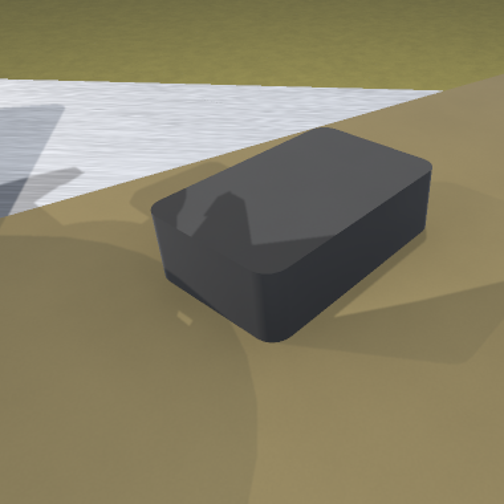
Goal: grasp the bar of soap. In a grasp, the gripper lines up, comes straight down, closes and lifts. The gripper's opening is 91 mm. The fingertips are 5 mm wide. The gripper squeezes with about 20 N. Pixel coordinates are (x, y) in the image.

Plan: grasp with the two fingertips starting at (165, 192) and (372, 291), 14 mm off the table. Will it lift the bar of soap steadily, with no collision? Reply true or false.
true
